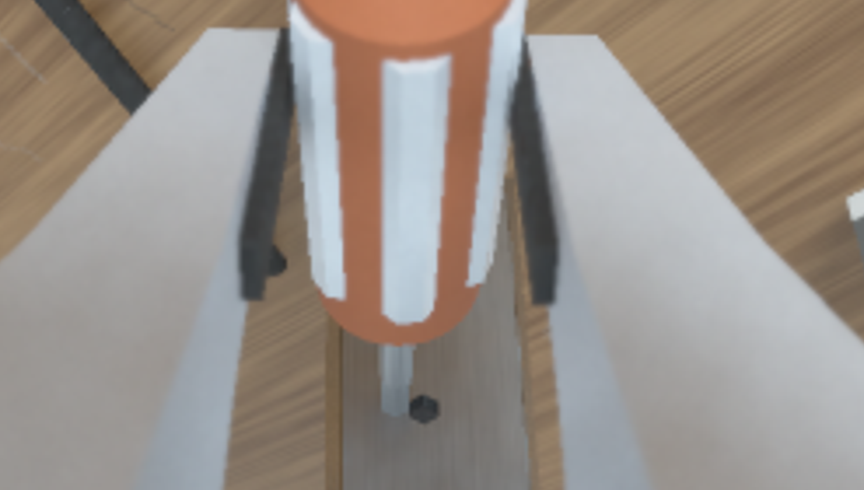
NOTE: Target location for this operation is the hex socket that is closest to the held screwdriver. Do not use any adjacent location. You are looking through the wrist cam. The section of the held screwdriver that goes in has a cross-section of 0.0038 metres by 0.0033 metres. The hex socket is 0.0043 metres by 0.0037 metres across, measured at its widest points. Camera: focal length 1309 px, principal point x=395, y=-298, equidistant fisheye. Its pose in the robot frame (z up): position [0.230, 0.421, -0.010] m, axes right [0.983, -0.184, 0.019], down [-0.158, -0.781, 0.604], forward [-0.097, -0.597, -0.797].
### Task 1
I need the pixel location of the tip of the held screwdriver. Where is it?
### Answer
x=395, y=404
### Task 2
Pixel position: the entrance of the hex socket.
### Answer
x=423, y=409
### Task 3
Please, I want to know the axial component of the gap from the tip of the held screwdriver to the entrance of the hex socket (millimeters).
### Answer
0.2
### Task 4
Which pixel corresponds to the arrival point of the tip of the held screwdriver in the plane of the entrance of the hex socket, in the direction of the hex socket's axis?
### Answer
x=395, y=404
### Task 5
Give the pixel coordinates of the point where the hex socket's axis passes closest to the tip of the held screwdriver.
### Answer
x=423, y=408
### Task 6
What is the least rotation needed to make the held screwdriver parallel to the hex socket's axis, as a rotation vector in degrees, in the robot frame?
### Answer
[0, 0, 0]
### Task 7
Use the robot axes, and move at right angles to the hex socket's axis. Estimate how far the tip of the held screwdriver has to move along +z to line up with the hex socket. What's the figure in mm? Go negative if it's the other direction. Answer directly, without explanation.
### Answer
0.7
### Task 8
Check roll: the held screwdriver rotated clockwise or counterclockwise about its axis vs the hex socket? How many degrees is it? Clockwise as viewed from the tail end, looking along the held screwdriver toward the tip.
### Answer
Hard to tell from this view: somewhere between 28° clockwise and 3° counterclockwise. I'd look again from closer, or from another side.
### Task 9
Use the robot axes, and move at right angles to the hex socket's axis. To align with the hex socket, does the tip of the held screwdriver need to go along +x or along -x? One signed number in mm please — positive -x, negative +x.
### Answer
-3.3
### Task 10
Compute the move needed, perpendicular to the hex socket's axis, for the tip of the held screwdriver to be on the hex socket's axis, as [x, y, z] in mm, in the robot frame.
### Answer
[3.3, -0.6, 0.7]
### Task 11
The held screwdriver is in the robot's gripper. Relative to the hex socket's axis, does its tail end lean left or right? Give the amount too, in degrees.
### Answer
0°
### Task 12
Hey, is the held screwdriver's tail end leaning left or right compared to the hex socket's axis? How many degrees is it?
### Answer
0°
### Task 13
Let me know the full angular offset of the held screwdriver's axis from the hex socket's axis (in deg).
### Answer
0
